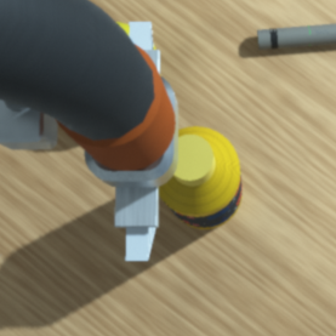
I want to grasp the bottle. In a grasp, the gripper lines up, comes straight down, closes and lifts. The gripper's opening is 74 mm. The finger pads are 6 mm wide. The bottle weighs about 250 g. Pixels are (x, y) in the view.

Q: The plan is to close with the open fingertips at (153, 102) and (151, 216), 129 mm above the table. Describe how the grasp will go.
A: The fingers miss it, and close on air.
